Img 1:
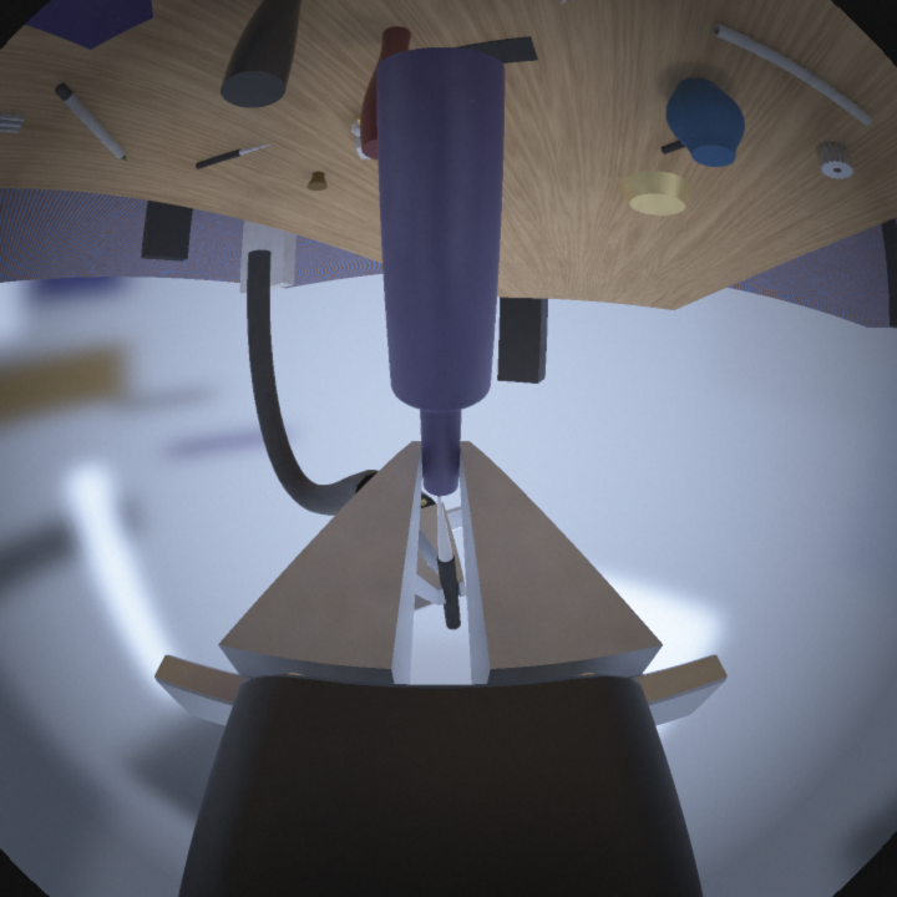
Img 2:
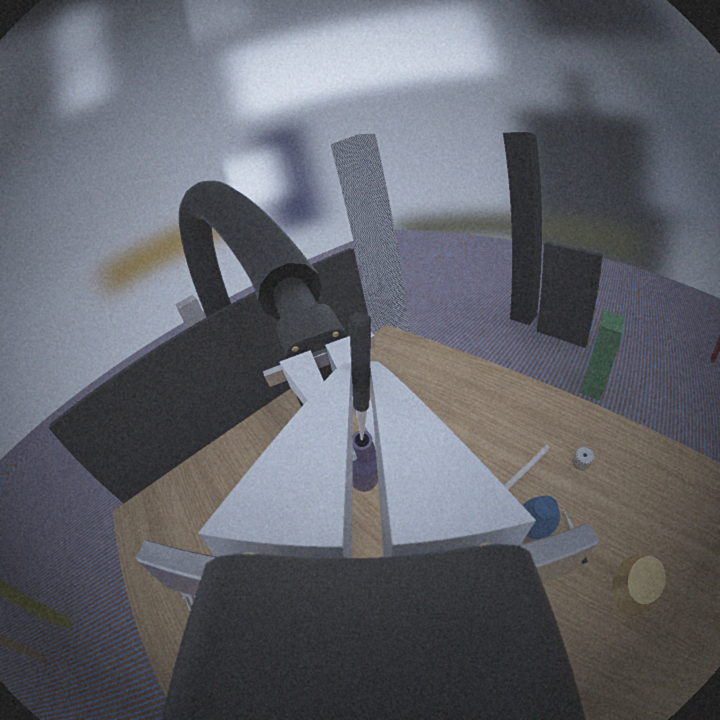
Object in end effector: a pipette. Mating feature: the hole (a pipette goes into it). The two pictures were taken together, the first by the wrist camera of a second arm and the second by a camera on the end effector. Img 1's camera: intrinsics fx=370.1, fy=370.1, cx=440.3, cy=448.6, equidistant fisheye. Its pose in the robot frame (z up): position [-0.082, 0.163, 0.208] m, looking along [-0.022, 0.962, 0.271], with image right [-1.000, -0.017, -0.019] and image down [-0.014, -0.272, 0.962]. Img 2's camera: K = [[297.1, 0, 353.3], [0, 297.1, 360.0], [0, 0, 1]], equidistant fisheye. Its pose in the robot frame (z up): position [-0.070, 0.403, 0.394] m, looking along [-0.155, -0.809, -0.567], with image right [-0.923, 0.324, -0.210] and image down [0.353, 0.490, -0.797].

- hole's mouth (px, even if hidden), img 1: (440,484)
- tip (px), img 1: (438,495)
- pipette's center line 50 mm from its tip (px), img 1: (448,581)
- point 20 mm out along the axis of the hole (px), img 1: (440,519)
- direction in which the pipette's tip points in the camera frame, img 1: [-0.09, -0.87, -0.49]
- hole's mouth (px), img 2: (361,439)
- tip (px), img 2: (361,439)
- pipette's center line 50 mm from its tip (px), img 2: (361,383)
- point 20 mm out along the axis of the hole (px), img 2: (361,428)
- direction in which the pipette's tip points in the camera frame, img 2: [0.03, 0.70, 0.72]
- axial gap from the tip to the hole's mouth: 8.2 mm
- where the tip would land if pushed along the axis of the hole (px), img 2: (362,443)
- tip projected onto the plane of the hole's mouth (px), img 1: (438,480)
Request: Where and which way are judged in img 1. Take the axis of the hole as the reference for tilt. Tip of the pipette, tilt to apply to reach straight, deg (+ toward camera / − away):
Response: 9.9°
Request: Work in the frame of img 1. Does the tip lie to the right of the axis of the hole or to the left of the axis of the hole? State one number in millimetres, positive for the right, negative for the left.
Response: -0.7
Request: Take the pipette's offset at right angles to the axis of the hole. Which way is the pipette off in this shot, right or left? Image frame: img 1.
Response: It's off to the left.
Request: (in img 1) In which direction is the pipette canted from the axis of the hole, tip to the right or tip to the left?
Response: left
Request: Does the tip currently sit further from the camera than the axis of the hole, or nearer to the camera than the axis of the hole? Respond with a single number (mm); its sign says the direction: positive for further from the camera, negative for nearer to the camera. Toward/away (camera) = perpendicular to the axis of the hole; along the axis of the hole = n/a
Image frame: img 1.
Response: 1.9
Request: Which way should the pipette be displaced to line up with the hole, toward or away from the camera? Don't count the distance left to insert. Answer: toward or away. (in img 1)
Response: toward
